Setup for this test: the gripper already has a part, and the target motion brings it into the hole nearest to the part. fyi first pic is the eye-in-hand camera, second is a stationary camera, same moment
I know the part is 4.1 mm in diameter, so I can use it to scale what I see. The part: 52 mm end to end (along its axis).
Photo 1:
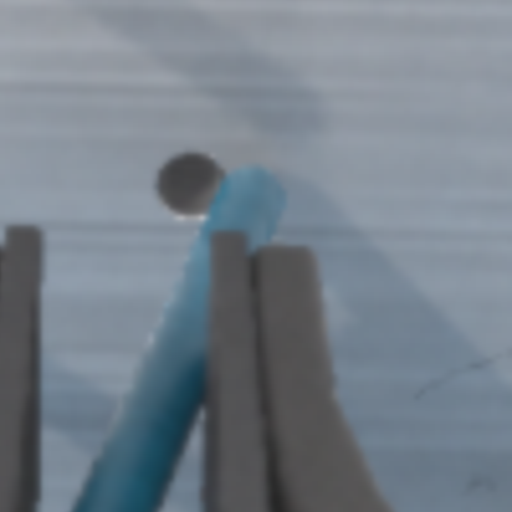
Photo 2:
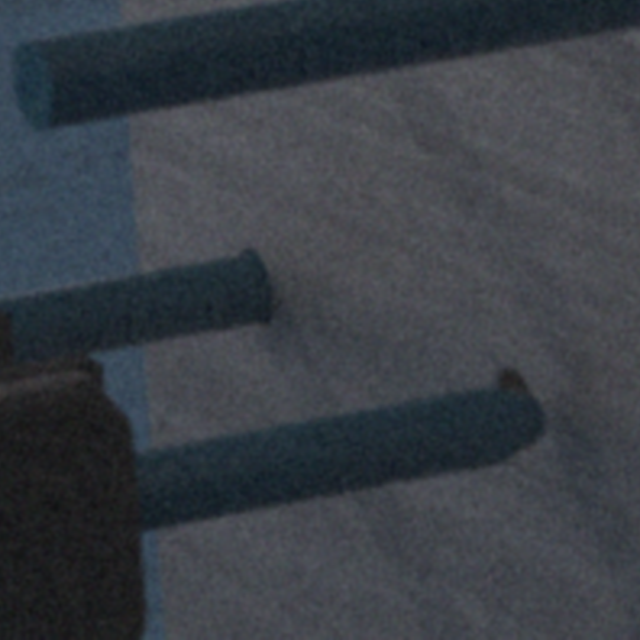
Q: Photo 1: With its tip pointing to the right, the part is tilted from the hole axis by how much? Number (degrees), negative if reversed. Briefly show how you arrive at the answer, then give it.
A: Tip at (259, 179)
30 mm back along its center line: (152, 427)
If it were straight, that would be at (280, 399)
The difference has a component of 130.0 px to the left
At about 19.35 px/mm, that's 130.0 / 19.35 = 6.7 mm
Its tail end leans asin(6.7 / 30) = 13° that way, so its tip points to the right
Final answer: +13

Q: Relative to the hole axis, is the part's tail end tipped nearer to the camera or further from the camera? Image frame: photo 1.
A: further

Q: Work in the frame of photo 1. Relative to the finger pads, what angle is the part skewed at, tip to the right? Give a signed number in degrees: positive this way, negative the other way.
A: +13
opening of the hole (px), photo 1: (191, 186)
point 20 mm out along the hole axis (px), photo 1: (196, 323)
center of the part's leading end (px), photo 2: (540, 416)
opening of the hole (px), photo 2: (514, 411)
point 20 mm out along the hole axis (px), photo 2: (166, 477)
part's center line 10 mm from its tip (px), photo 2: (350, 452)
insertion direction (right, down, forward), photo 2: [0.95, -0.13, 0.29]
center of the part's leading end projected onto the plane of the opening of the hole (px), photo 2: (555, 413)
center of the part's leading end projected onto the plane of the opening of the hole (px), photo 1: (258, 174)

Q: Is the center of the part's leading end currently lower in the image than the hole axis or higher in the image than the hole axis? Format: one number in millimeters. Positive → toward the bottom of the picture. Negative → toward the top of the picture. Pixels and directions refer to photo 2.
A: +0.5
